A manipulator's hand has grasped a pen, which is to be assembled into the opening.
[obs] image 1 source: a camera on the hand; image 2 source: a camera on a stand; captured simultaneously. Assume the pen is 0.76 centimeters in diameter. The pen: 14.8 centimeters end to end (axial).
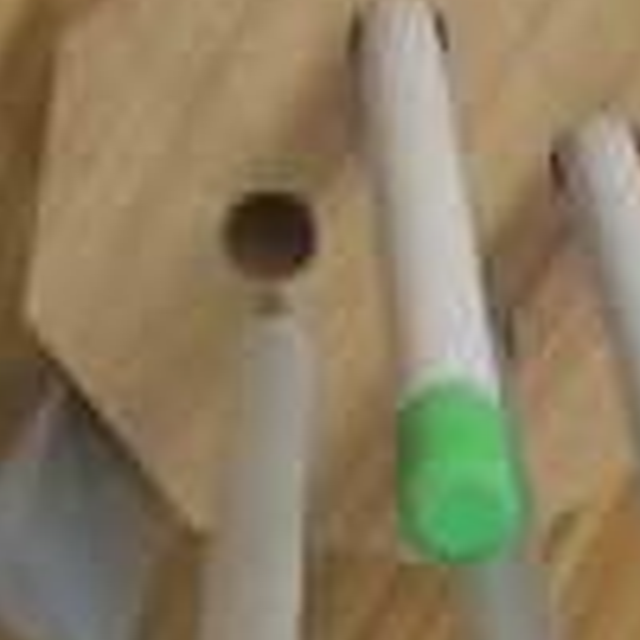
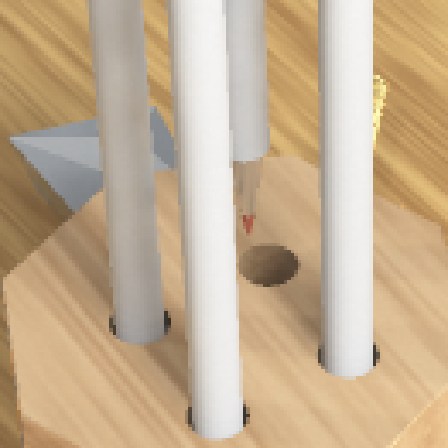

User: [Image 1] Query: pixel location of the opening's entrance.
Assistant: [269, 236]

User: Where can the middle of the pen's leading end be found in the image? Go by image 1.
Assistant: [274, 286]

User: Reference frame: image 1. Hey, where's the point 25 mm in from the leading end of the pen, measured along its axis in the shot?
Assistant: [267, 385]

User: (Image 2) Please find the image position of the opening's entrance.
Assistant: [268, 265]

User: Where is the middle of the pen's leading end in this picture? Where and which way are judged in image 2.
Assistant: [248, 233]

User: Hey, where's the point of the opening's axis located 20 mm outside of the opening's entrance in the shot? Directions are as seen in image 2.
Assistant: [265, 170]

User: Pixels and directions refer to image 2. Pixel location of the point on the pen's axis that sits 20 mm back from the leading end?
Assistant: [244, 133]

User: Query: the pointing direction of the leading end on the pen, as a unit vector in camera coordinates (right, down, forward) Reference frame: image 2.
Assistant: [0.00, 0.69, 0.73]

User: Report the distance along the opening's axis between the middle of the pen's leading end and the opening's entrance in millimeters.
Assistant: 6 mm

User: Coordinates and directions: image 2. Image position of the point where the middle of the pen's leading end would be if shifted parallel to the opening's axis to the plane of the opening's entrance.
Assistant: [249, 261]

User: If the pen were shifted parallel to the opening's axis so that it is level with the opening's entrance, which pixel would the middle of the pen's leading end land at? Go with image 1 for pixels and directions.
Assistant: [274, 265]

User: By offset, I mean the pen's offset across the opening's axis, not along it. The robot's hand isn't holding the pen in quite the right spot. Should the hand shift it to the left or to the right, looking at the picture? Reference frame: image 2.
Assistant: It should shift it to the right.

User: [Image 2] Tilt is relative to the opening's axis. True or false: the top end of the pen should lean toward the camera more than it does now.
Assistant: True

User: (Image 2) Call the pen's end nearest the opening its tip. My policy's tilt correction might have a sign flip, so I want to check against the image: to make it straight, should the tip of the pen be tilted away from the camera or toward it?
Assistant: The tip should be tilted away from the camera.

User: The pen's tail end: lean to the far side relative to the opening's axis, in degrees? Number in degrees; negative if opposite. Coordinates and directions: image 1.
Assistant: 1.1
